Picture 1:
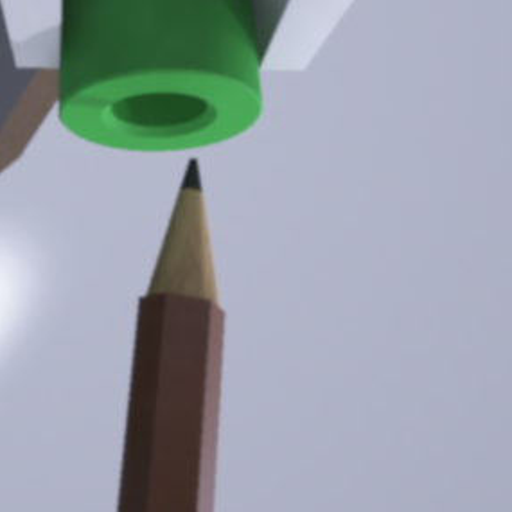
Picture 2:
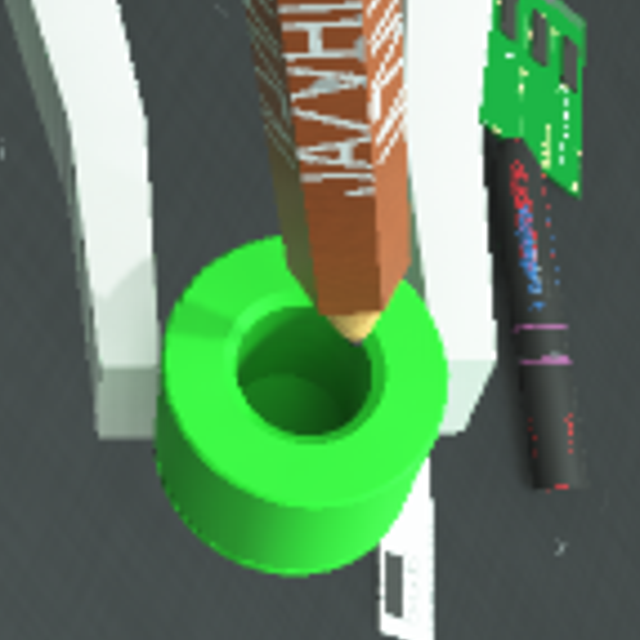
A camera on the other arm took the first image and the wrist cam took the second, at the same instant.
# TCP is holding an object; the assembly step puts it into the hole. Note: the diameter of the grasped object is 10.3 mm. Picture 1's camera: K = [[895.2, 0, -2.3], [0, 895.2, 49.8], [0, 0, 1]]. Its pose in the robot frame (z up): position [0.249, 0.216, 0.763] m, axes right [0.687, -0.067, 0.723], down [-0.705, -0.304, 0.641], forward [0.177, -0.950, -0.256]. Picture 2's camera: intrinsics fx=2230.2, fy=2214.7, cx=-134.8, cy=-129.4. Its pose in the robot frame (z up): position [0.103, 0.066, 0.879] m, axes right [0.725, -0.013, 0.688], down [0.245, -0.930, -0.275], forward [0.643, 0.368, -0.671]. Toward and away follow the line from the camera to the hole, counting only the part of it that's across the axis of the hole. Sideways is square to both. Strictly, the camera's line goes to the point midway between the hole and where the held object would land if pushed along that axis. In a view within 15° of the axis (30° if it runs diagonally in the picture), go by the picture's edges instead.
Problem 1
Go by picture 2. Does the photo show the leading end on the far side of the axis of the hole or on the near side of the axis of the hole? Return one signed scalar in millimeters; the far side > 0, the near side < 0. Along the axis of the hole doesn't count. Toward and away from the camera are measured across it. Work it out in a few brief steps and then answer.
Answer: Picture 2: leading end at (355, 341), hole at (304, 365)
Picture 1: leading end at (193, 159), hole at (158, 116)
Let g be the gap along the axis, d the offset away from picture 2's camera, and s the offset to the right in picture 2
s ≈ 3.8 mm
In picture 2 it looks 3.5 mm out along the axis: 0.34 g + 0.94 d - 0.02 s = 3.5
In picture 1 it looks 5.7 mm out along the axis: 0.92 g - 0.35 d + 0.18 s = 5.7
Solving: g = 6.1 mm, d = 1.6 mm
Answer: 1.6
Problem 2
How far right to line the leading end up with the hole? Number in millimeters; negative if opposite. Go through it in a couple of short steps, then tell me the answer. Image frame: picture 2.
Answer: Leading end at (355, 341), hole at (304, 365)
Gap along the axis ≈ 6.0 mm
Pushed straight in, it lands at (348, 363)
Its miss has a component of 41.9 px right
Scale that way ≈ 11.02 px/mm
Offset = 41.9 / 11.02 = 3.8 mm
Answer: -3.8
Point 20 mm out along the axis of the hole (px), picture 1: (166, 267)
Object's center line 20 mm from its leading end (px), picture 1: (180, 315)
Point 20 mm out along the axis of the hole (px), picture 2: (324, 289)
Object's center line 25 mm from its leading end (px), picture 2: (345, 235)
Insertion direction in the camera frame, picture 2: [0.08, 0.52, 0.85]
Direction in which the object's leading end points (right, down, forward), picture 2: [0.22, 0.52, 0.82]
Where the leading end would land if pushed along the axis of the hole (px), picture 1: (190, 116)
